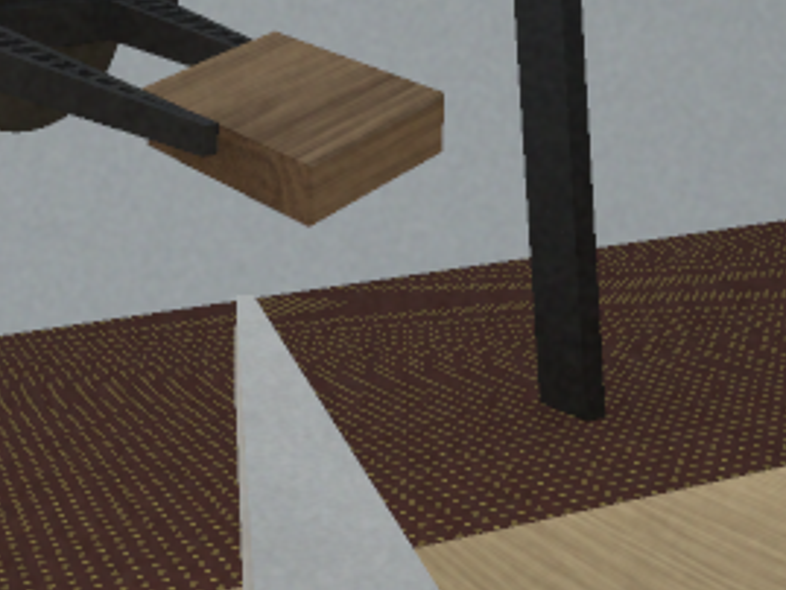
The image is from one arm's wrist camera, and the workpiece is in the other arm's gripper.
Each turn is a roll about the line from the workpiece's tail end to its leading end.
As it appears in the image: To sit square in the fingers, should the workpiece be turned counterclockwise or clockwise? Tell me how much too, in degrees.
clockwise, 13 deg

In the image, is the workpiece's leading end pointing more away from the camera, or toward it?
toward
